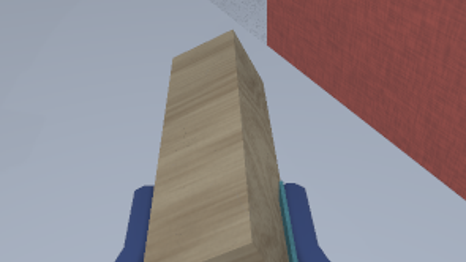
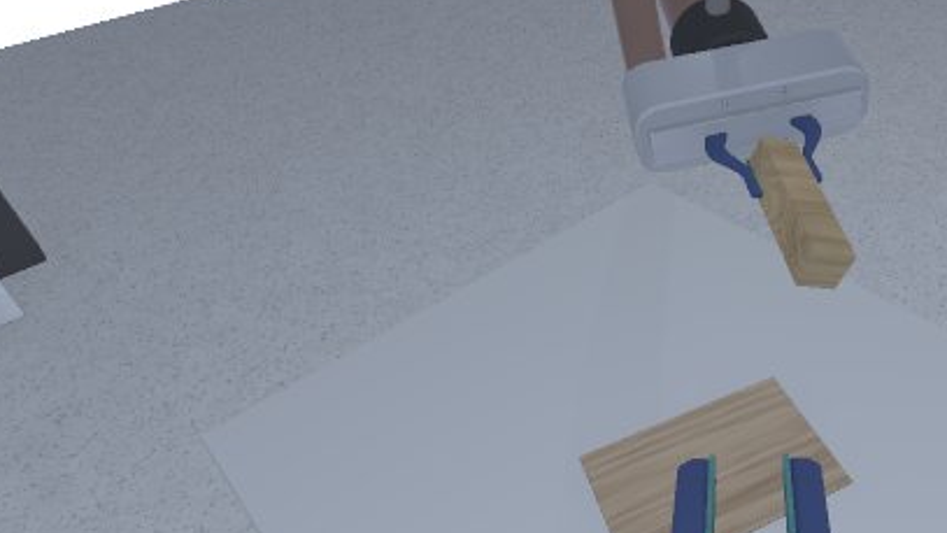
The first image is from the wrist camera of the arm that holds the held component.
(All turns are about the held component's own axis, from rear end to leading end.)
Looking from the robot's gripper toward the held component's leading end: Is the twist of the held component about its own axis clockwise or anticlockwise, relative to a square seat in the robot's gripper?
Anticlockwise
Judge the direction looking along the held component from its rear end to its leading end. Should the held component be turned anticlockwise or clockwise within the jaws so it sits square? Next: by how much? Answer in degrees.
Clockwise, 26.9°
